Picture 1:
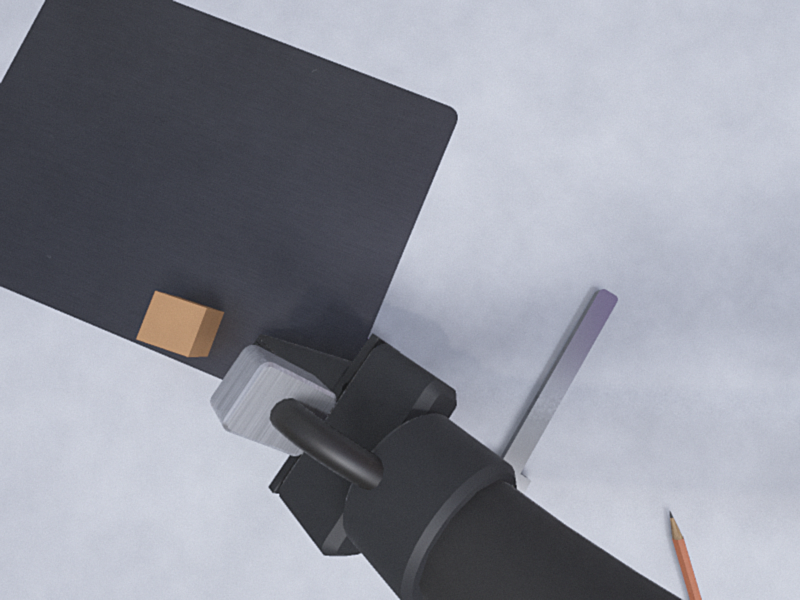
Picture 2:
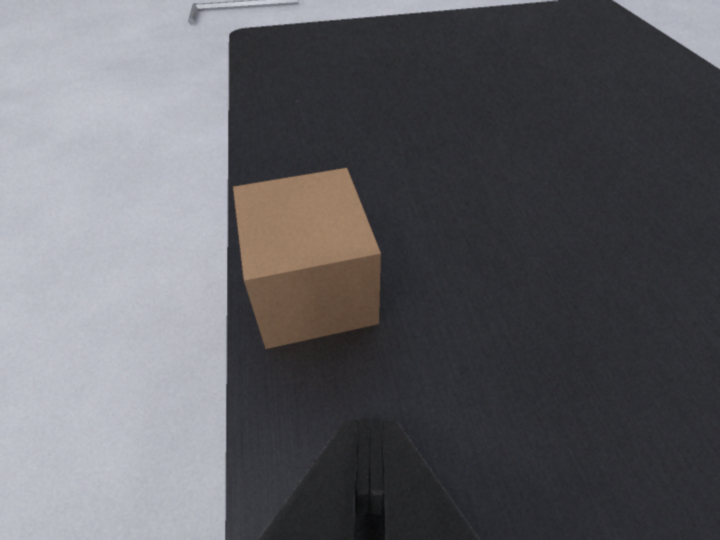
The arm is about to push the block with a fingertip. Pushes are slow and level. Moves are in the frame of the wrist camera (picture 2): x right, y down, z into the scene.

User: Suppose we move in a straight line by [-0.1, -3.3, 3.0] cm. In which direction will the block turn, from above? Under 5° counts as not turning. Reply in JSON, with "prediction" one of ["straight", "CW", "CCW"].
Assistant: {"prediction": "CCW"}

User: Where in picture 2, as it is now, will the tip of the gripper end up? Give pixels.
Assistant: [363, 276]

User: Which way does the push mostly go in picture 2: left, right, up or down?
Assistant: up
